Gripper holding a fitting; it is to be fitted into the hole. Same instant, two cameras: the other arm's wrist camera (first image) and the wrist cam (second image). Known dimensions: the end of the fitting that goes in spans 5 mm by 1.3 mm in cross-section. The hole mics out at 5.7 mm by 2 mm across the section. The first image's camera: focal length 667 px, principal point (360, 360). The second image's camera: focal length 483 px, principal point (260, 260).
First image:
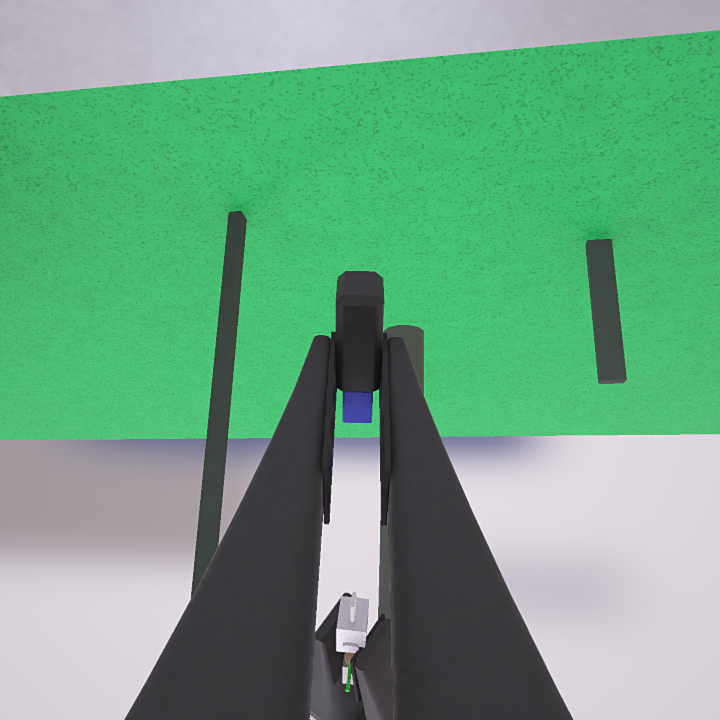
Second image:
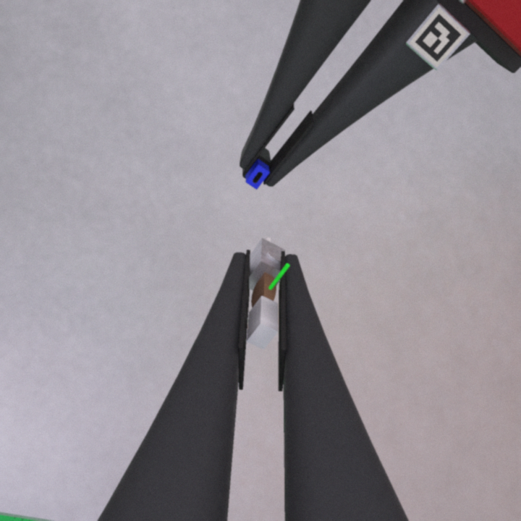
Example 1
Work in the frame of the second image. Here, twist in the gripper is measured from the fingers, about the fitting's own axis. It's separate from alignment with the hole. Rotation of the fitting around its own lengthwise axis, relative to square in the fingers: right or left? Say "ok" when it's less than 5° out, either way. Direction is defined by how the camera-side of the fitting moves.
Right
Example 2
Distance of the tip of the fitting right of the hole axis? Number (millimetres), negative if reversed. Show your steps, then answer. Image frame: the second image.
Tip at (265, 242), hole at (257, 177)
Gap along the axis ≈ 67.6 mm
Pushed straight in, it lands at (259, 175)
Its miss has a component of 2.3 px right
Scale that way ≈ 2.21 px/mm
Offset = 2.3 / 2.21 = 1.0 mm
Answer: 1.0
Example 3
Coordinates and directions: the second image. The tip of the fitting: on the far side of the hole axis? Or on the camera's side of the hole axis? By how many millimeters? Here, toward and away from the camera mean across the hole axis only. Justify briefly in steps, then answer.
The second image: tip at (265, 242), hole at (257, 177)
The first image: tip at (353, 599), hole at (357, 409)
Let g be the gap along the axis, d the offset away from the second image's camera, and s the offset to the right in the second image
s ≈ 1.0 mm
In the second image it looks 21.3 mm out along the axis: 0.33 g + 0.94 d - 0.01 s = 21.3
In the first image it looks 53.5 mm out along the axis: 0.78 g - 0.48 d + 0.4 s = 53.5
Solving: g = 67.5 mm, d = -1.0 mm
Answer: 1.0 mm to the camera's side
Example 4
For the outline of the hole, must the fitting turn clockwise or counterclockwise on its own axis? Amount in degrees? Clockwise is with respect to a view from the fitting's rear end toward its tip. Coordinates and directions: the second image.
5° clockwise
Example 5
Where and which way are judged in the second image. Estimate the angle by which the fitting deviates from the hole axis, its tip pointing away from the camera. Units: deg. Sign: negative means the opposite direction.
-4
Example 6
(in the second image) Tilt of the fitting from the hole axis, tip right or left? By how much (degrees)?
4° right
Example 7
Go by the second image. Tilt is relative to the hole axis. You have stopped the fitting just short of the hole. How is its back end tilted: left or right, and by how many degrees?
Left, 4°
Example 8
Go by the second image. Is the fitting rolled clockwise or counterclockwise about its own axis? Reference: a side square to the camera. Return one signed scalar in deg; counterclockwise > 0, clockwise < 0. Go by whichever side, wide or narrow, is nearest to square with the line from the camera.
-29
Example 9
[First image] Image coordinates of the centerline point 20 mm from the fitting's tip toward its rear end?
(352, 634)
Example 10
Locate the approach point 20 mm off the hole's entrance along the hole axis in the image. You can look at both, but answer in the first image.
(356, 473)
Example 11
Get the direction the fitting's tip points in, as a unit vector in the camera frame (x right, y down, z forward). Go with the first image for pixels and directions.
[0.02, -0.76, -0.65]
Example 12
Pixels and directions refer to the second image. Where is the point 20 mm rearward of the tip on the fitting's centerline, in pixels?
(264, 278)
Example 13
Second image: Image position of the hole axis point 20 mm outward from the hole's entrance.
(258, 193)
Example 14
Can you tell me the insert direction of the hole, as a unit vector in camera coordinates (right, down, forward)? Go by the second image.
[-0.03, -0.48, 0.87]
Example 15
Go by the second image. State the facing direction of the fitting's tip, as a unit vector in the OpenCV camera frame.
[0.03, -0.55, 0.83]
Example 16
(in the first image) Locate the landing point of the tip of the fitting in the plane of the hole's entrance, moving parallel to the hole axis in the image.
(357, 413)
